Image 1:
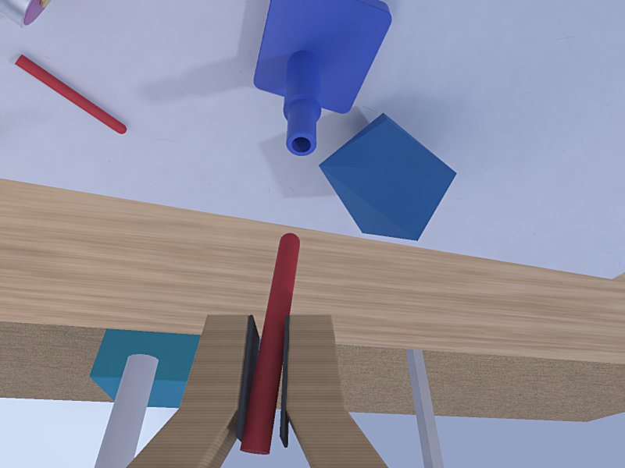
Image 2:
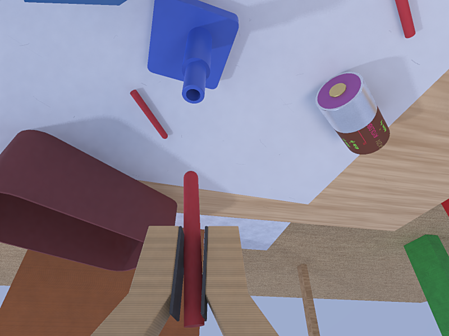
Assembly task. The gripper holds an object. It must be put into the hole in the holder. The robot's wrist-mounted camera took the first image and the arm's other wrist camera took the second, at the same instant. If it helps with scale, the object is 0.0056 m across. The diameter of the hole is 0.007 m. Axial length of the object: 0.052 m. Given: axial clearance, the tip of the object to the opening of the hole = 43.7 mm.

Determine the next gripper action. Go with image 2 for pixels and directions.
Tilt the object's rear end 5° left, pivoting on its tip. Shift the object 2.5 mm left and 3.4 mm towards the camera. Then push it straight in.
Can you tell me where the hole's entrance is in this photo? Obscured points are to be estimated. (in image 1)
(301, 144)
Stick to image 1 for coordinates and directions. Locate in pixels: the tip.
(291, 235)
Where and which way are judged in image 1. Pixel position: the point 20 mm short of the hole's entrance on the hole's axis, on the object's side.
(300, 184)
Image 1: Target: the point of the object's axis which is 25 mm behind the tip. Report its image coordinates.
(277, 318)
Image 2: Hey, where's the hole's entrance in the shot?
(193, 95)
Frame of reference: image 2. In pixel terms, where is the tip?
(190, 172)
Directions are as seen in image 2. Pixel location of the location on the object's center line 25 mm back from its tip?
(192, 232)
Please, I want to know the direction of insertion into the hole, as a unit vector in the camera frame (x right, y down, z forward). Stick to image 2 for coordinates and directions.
[0.00, -0.79, 0.61]
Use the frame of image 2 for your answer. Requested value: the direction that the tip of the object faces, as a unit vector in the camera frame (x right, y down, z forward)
[-0.10, -0.79, 0.60]
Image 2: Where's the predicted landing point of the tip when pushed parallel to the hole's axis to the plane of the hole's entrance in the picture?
(197, 101)
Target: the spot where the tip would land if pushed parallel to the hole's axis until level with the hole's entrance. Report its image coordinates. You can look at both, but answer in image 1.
(295, 136)
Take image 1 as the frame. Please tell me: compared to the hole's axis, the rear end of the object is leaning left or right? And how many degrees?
6° left
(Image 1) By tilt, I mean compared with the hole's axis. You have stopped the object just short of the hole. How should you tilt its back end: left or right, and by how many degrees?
Right, 6°
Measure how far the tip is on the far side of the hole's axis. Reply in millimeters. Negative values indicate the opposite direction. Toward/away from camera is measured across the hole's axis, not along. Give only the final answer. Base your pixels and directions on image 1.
-3.7
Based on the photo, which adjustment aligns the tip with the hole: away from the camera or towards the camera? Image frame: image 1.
Away
